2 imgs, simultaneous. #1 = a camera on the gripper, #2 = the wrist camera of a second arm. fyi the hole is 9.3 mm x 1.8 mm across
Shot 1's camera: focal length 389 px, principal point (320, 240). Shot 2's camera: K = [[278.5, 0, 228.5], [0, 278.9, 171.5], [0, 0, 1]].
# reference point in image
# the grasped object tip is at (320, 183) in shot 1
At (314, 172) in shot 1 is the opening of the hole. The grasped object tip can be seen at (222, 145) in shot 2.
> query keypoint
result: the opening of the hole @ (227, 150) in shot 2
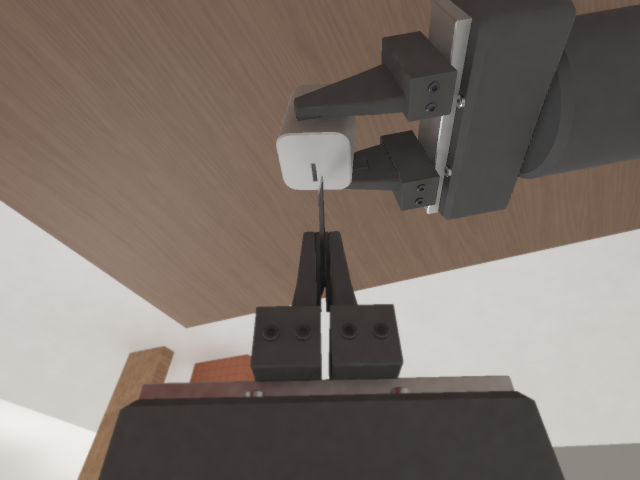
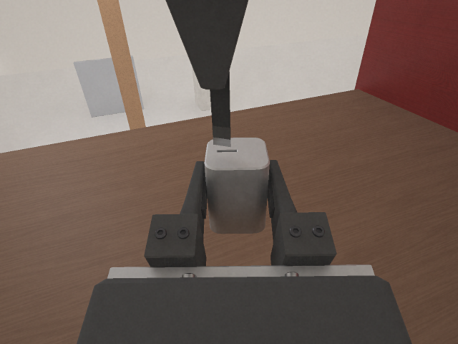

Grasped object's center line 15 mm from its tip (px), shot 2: (220, 116)
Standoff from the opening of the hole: 4.5 mm
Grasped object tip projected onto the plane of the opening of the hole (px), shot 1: (321, 176)
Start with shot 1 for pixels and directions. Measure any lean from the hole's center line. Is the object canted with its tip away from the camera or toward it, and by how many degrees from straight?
Tip away from the camera, 1.8°
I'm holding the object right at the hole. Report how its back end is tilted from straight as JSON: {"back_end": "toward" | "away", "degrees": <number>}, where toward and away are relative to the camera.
{"back_end": "toward", "degrees": 1.8}
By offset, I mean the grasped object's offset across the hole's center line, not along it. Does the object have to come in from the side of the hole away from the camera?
Yes
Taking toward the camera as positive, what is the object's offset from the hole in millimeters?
-1.4 mm
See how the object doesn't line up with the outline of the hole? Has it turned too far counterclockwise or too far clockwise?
clockwise
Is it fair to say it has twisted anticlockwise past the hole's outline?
No
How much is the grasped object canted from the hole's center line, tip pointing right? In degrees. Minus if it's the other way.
-7.0
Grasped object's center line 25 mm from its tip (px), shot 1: (321, 226)
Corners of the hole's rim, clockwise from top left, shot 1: (311, 163), (315, 163), (317, 181), (313, 181)
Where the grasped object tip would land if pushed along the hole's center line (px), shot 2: (222, 153)
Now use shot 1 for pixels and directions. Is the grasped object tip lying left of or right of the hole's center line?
Right
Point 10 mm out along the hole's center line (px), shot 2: (226, 131)
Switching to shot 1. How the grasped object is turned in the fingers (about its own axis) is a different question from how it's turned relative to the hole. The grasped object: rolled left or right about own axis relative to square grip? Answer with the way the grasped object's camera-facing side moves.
Right
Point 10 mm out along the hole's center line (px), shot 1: (311, 188)
